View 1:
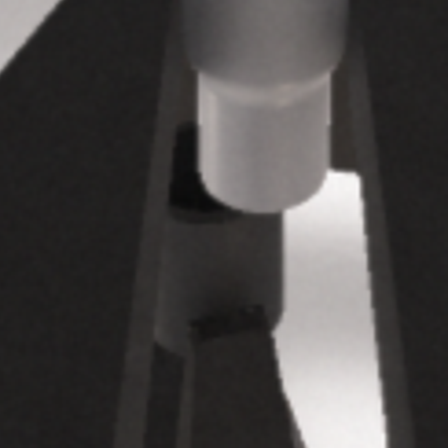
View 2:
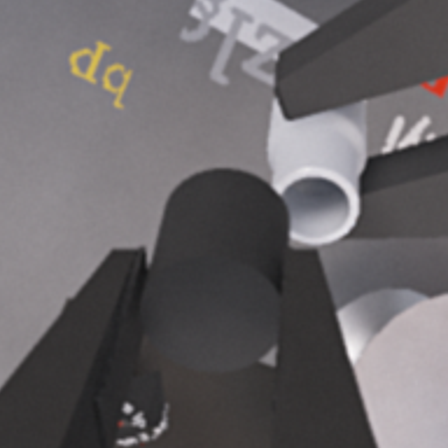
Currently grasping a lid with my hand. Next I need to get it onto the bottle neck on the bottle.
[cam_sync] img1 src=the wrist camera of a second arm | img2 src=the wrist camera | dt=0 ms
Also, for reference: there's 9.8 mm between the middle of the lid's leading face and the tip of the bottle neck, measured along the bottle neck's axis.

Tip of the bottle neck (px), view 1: [264, 169]
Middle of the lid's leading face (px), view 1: [208, 167]
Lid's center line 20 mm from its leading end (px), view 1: [212, 284]
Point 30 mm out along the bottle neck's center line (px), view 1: [264, 354]
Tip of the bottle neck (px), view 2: [314, 207]
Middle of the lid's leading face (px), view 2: [227, 222]
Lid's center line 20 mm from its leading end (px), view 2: [214, 301]
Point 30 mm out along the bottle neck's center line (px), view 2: [308, 322]
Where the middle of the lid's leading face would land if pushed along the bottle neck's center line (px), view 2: [233, 189]
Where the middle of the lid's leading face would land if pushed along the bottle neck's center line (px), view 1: [206, 104]
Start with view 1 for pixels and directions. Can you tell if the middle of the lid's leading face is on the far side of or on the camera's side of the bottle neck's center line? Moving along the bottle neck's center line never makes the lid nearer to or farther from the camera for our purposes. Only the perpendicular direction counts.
Far side
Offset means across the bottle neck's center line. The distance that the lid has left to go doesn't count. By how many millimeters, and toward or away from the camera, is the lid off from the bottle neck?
11 mm away from the camera.
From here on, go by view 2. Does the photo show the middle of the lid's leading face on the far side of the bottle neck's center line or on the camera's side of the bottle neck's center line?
Camera's side
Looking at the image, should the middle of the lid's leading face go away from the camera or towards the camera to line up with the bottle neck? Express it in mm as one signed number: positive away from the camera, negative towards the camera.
2
